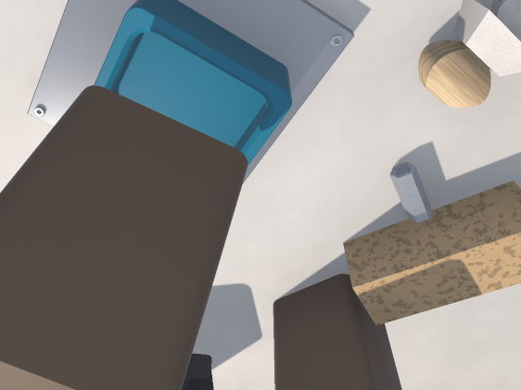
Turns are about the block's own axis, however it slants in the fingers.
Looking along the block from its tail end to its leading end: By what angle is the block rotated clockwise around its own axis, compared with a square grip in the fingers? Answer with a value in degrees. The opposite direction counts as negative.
18

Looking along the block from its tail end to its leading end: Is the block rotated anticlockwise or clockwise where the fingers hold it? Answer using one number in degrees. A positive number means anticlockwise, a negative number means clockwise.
-18

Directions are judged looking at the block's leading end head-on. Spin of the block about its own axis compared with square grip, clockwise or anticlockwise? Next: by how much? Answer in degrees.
anticlockwise, 18°
